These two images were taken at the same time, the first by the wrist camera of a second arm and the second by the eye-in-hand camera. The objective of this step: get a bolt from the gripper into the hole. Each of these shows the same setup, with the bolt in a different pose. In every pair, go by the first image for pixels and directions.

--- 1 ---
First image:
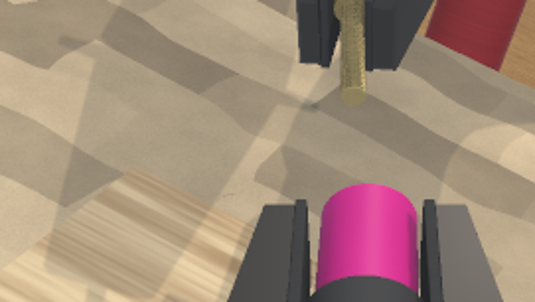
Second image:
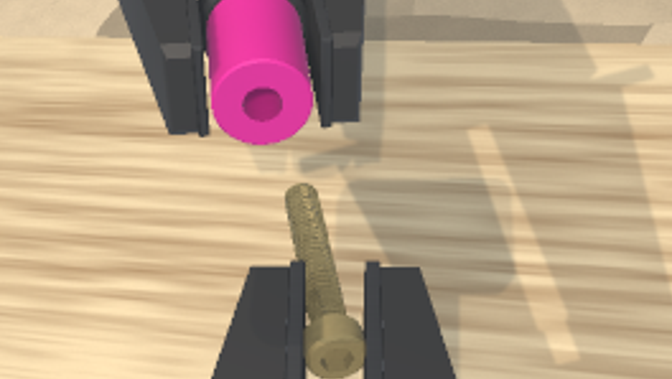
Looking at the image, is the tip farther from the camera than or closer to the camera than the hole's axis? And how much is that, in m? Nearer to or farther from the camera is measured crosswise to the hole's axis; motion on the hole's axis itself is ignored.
0.0041 m closer
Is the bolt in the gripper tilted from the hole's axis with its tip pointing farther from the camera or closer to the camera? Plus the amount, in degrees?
2° farther
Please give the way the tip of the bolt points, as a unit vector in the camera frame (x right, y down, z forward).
[0.02, 0.72, -0.69]

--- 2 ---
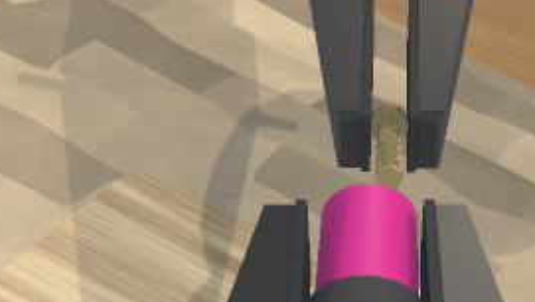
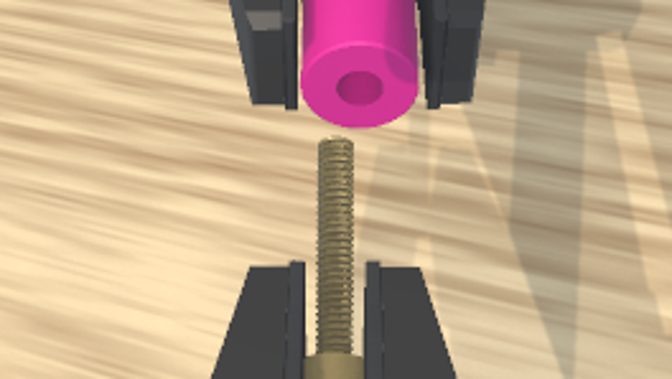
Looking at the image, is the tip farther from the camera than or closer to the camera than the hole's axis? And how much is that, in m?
0.0002 m closer
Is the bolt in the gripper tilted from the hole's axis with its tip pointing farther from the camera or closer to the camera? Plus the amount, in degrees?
19° closer
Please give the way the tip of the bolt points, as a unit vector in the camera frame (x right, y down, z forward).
[-0.02, 0.41, -0.91]

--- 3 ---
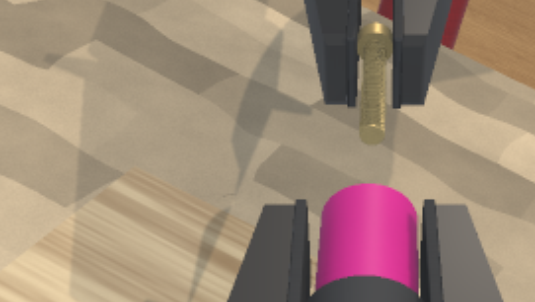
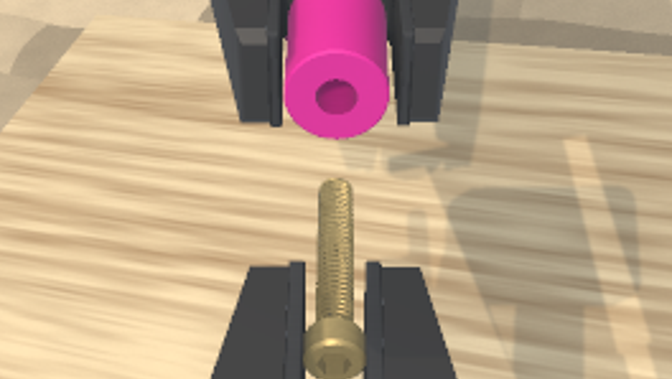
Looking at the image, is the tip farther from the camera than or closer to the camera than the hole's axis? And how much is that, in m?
0.0000 m
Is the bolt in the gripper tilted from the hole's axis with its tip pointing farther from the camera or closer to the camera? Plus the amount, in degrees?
0°
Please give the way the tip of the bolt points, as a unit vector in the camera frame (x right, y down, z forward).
[-0.03, 0.69, -0.72]

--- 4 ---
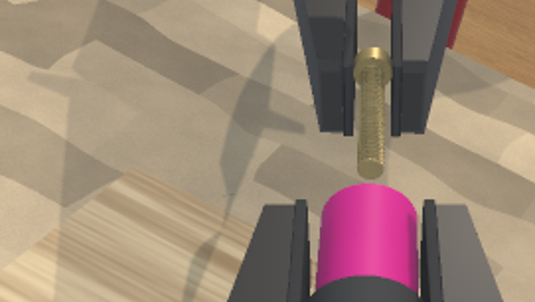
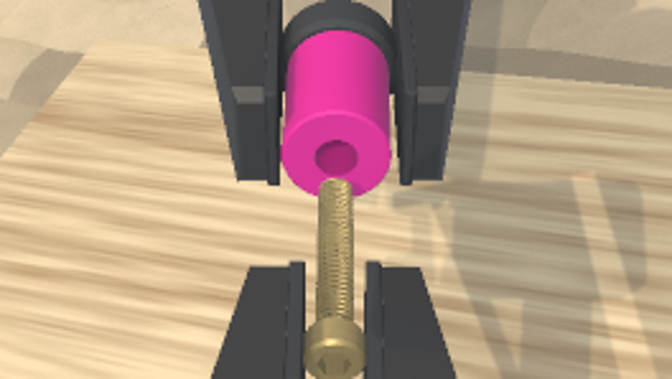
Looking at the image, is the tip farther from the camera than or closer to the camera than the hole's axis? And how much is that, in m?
0.0022 m closer
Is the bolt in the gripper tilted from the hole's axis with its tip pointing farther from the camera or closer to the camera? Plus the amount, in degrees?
0°
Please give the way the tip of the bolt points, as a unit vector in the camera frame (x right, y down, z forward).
[-0.02, 0.69, -0.72]

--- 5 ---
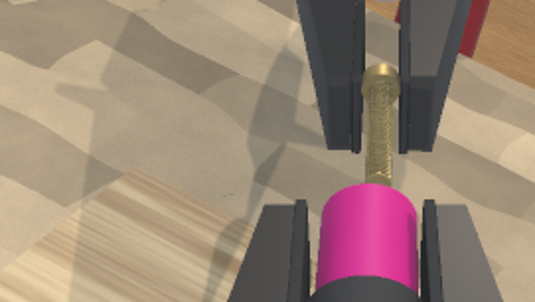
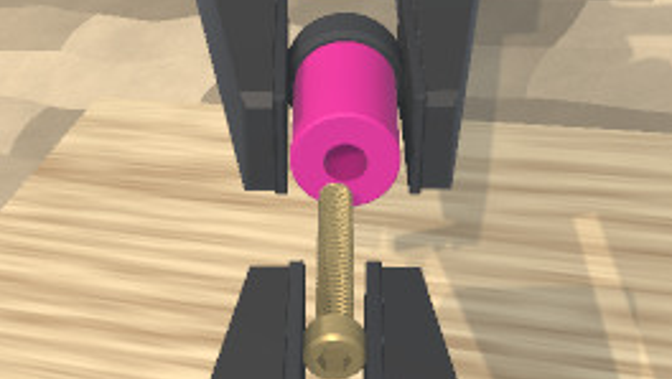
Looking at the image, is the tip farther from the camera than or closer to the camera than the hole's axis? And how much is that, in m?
0.0002 m closer
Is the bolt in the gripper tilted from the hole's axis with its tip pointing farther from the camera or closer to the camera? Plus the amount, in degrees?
2° closer
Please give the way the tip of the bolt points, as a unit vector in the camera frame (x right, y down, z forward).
[-0.03, 0.67, -0.74]

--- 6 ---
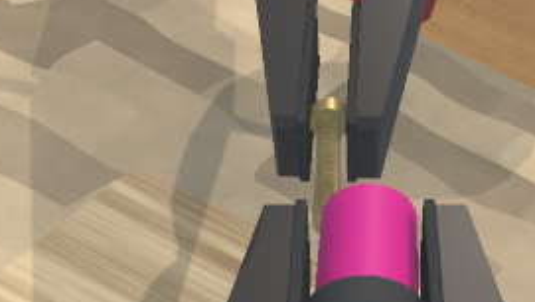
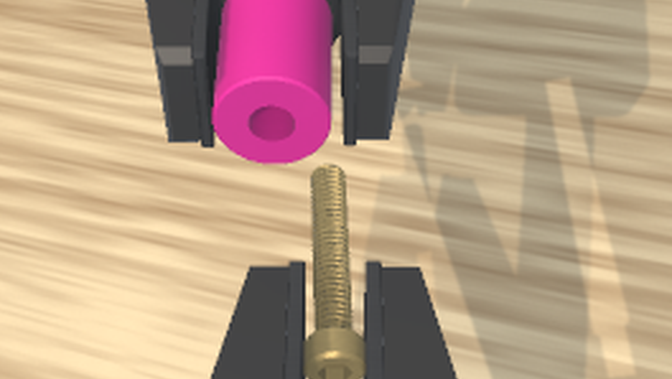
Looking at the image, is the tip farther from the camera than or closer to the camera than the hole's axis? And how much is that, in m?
0.0062 m farther
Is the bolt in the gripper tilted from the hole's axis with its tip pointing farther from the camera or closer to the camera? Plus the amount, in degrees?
0°
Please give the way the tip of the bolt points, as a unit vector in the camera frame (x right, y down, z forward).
[0.01, 0.69, -0.72]
